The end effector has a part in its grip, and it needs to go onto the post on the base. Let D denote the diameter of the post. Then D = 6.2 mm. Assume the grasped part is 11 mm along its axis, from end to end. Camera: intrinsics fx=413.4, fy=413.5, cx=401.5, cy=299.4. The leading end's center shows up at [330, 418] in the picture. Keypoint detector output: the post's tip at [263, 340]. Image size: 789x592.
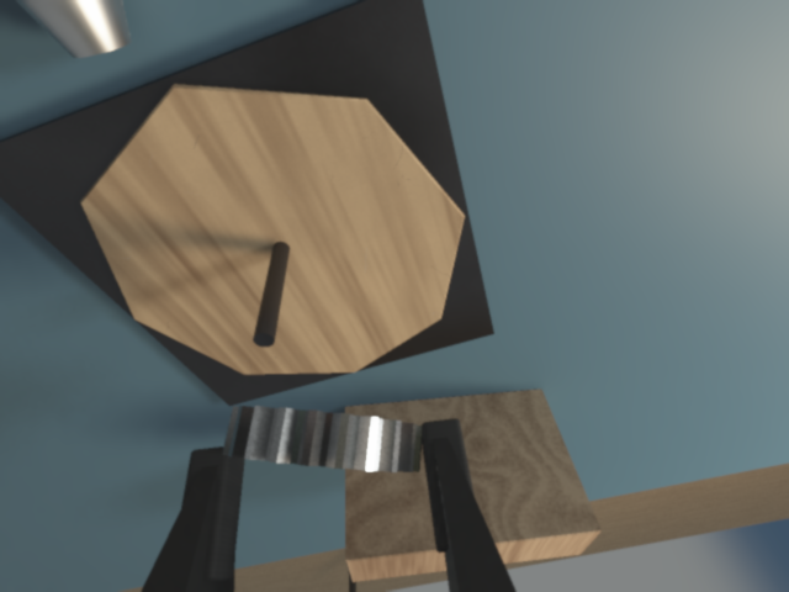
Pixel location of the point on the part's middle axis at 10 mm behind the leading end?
[324, 456]
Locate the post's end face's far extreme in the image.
[263, 347]
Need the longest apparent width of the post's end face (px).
22 px
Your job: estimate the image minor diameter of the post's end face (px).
14 px
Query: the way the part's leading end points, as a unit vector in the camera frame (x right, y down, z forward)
[0.09, -0.94, 0.34]
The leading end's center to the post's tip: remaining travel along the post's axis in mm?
22.2 mm
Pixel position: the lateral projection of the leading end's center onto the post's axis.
[251, 404]
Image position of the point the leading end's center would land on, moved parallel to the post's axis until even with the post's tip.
[332, 356]
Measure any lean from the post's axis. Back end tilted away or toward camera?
away
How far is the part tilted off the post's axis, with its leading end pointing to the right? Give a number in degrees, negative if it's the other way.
4
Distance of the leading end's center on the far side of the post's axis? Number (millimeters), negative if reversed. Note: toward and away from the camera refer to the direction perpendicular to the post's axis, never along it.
4.8
